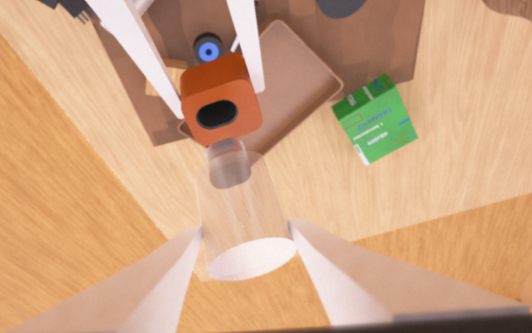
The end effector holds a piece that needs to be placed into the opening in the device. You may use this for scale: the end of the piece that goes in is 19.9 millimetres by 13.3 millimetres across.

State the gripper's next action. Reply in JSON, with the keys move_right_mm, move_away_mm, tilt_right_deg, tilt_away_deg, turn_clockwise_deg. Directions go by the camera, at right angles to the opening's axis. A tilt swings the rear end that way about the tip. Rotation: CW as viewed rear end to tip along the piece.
{"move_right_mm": -1.0, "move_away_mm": -10.0, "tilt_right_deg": -3, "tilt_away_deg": 4, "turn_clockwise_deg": 1}
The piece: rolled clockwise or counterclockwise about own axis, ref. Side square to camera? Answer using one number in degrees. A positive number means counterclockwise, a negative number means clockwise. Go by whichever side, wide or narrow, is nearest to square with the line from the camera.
+8
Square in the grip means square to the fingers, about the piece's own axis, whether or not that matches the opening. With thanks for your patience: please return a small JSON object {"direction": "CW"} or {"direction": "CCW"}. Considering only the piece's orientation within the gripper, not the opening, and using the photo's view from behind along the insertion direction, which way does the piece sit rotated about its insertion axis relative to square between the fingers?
{"direction": "CCW"}
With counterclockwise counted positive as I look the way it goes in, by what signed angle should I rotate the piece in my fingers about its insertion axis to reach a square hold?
-14°
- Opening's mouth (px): [217, 115]
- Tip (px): [224, 150]
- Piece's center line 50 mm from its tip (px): [241, 221]
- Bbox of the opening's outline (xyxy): [197, 101, 236, 128]
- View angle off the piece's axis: 36°
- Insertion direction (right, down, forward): [-0.10, -0.75, 0.65]
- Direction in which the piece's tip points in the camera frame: [-0.15, -0.69, 0.71]
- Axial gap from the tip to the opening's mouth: 16 mm
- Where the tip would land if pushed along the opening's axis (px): [221, 130]
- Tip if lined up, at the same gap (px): [220, 135]
